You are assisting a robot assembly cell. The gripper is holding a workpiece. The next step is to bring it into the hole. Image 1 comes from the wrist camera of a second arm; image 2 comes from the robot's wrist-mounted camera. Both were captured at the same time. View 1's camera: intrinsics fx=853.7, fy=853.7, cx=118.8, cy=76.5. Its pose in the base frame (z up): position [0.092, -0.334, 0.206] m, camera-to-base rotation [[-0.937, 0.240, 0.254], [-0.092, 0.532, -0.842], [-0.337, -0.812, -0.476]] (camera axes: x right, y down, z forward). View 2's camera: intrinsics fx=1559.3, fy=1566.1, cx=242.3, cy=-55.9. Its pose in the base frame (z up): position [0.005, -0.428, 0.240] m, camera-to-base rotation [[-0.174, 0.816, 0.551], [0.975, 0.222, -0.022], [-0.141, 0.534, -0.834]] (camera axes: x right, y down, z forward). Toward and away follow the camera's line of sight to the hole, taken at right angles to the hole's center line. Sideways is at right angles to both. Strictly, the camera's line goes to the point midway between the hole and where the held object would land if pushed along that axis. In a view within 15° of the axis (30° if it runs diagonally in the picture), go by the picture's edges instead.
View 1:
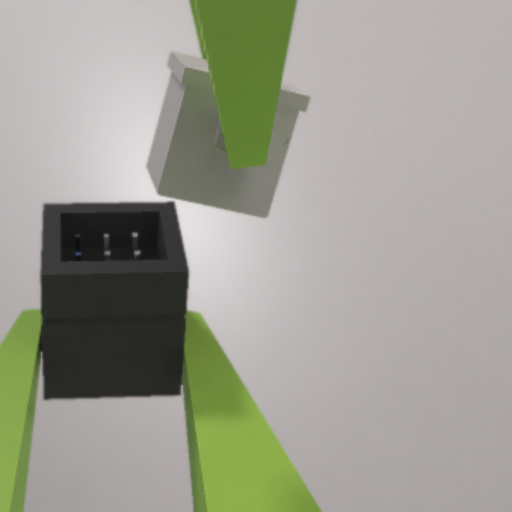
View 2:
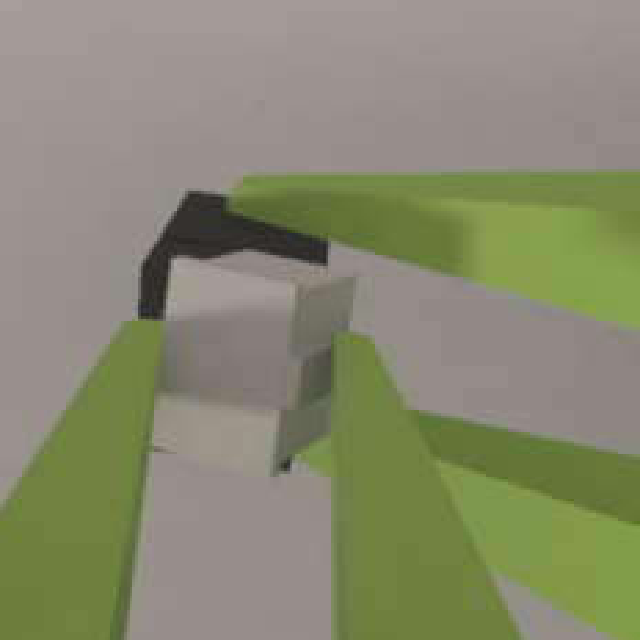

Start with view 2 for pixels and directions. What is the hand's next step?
Swing the workpiece's tail end 17.8° to the right and 9.9° further from the camera, pivoting on its leading end. Shift the workpiece 5.8 mm to the left and 13.1 mm further from the camera. Then slide it straight in.
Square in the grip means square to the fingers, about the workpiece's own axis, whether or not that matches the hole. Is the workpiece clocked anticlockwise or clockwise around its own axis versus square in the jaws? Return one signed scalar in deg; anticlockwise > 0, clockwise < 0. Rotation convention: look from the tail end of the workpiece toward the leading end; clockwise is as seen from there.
-4.9
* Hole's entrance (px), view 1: (112, 235)
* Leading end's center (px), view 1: (203, 193)
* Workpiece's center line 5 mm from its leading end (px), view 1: (214, 156)
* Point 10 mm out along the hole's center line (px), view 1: (113, 176)
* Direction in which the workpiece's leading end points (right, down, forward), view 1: [-0.25, 0.95, 0.17]
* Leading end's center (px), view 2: (292, 338)
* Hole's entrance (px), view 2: (215, 369)
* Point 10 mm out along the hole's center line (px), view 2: (194, 416)
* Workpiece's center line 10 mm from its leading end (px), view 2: (249, 355)
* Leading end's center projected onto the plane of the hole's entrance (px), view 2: (312, 281)
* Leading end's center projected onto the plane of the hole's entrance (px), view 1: (197, 275)
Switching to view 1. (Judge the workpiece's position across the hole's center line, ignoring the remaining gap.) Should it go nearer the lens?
No
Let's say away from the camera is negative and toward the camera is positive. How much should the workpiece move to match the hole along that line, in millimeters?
-7.8 mm
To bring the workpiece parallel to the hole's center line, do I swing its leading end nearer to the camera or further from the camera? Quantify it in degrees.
16.4° further
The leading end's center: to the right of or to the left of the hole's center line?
Right
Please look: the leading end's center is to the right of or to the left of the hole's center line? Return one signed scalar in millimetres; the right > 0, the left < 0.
12.1
